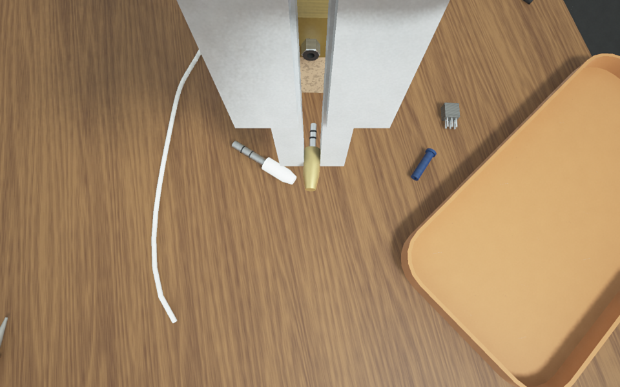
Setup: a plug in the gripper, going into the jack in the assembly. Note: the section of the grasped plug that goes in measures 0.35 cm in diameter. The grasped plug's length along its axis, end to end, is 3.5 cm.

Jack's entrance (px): (310, 55)
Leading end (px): (313, 123)
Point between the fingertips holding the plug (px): (312, 157)
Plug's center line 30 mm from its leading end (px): (310, 180)
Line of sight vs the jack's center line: 52°
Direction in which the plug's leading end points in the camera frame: [0.05, -0.96, 0.28]
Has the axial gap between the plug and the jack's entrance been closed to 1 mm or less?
No
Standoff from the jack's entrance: 38.8 mm
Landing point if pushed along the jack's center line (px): (313, 58)
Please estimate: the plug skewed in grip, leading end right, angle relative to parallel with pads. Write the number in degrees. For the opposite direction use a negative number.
+3
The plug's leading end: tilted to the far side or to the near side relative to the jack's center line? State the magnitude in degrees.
0°
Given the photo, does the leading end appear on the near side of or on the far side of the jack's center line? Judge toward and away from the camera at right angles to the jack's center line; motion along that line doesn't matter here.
Far side
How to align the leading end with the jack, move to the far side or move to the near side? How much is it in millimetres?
Near side, 2.5 mm
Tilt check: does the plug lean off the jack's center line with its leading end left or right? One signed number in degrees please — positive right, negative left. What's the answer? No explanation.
+3
